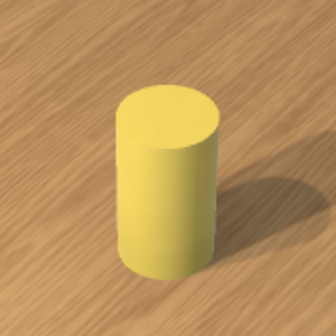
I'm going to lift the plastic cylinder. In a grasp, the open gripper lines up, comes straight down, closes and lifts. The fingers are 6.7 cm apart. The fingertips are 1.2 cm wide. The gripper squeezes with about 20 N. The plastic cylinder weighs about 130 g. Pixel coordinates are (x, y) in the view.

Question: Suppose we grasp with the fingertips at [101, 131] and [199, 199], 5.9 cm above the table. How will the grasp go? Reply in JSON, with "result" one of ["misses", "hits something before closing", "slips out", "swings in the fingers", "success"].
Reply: {"result": "success"}
